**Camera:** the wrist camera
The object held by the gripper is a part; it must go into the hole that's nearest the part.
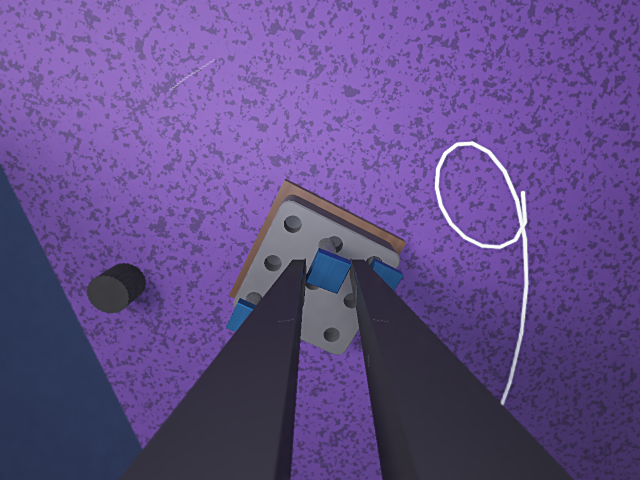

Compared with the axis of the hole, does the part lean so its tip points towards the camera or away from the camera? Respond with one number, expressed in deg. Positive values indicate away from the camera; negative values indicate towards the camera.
-5

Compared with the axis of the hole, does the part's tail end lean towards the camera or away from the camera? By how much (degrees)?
Away, 5 deg

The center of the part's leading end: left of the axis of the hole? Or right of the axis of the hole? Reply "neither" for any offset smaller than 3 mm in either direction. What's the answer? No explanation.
Left

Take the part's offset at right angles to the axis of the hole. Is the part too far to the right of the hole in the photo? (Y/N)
N
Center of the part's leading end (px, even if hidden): [326, 245]
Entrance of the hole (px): [334, 244]
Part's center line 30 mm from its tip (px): [327, 269]
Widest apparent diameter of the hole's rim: 18 px
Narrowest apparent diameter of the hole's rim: 17 px
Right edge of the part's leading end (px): [332, 244]
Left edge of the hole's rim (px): [325, 245]
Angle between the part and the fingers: 1 deg
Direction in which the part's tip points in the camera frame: [-0.01, -0.36, 0.93]
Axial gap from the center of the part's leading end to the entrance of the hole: 1.7 mm
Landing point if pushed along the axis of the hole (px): [326, 244]
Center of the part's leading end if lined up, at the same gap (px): [334, 245]
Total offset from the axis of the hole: 4.2 mm
